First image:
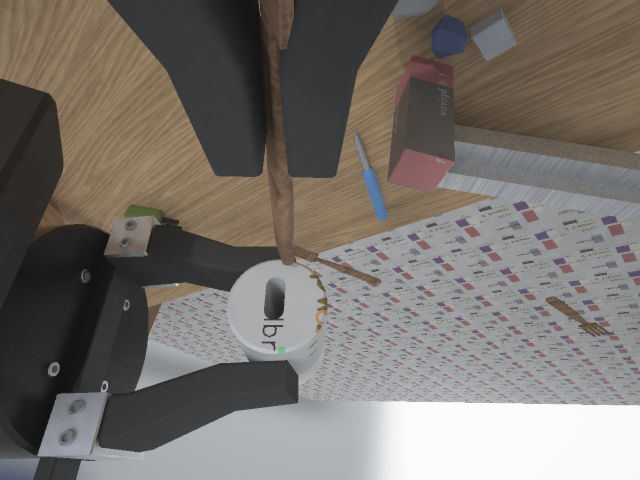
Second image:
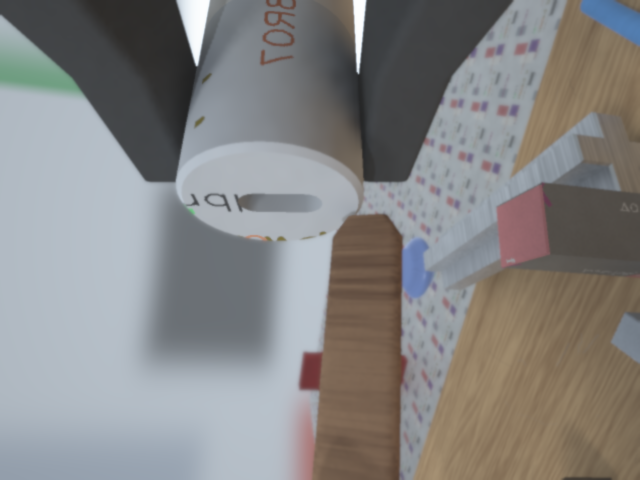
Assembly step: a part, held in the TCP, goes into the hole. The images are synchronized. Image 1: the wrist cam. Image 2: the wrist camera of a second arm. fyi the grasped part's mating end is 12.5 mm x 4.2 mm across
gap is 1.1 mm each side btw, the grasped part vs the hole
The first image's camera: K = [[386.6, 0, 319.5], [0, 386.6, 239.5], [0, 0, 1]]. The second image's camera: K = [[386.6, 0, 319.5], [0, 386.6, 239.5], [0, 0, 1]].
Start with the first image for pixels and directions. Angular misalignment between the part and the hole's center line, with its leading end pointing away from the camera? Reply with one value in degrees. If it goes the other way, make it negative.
5
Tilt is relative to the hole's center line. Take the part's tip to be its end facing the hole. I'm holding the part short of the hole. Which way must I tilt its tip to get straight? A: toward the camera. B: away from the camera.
A
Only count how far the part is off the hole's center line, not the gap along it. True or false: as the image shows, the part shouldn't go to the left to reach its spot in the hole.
False
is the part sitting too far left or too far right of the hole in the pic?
too far right
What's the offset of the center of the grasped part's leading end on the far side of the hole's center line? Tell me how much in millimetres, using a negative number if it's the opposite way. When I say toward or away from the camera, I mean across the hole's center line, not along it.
14.8
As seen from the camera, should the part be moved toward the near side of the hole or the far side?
near
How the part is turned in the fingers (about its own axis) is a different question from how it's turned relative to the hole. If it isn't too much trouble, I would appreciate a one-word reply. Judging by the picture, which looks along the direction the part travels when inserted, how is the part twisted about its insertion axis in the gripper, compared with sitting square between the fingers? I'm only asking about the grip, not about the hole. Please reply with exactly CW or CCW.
CCW
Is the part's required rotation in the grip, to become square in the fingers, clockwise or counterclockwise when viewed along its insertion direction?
Clockwise
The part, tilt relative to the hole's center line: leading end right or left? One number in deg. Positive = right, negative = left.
-1
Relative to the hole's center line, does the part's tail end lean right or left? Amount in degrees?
right, 1°
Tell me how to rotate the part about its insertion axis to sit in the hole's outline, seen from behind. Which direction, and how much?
Clockwise, 19 degrees
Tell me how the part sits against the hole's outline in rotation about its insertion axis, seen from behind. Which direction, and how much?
Counterclockwise, 19 degrees
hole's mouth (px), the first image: (274, 297)
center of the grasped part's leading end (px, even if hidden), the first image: (284, 253)
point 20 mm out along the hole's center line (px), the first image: (268, 269)
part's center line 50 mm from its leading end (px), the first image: (279, 161)
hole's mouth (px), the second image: (280, 203)
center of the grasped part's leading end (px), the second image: (367, 217)
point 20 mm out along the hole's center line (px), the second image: (274, 316)
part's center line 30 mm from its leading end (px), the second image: (359, 395)
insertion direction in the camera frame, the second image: [0.00, -0.91, 0.41]
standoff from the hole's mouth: 1.3 mm
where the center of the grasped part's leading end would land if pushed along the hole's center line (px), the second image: (367, 211)
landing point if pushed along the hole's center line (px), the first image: (285, 255)
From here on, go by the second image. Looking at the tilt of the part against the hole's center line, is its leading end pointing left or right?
right
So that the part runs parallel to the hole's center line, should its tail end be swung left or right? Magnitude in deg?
right, 5°
